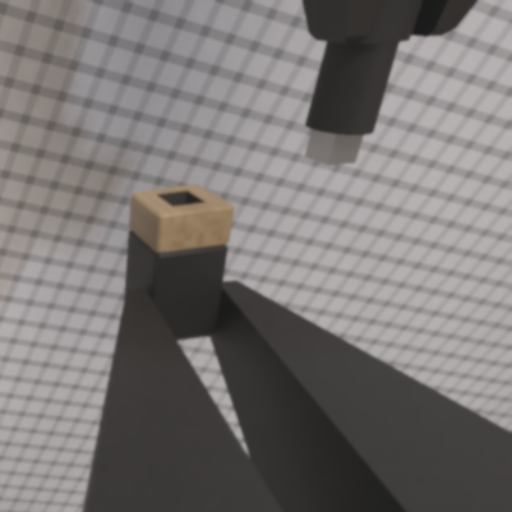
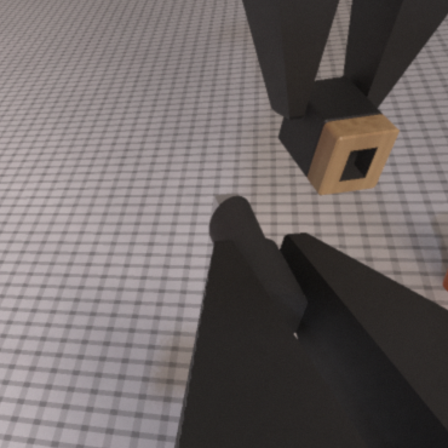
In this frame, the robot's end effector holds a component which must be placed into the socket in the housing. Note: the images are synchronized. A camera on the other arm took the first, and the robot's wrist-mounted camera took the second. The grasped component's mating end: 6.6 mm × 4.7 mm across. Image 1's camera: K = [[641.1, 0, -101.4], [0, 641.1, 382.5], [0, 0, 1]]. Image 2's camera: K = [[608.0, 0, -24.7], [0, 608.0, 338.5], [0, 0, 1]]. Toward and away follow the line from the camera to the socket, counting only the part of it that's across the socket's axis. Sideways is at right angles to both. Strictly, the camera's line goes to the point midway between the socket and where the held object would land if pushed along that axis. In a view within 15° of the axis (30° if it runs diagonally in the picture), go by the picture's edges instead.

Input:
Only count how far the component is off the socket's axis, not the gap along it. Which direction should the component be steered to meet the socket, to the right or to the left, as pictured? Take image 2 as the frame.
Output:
It should be steered to the right.

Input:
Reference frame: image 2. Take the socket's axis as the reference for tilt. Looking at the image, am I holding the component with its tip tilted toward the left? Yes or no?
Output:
No

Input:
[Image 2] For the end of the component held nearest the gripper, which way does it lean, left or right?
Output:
left

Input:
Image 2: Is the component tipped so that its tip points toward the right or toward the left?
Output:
Its tip points toward the right.
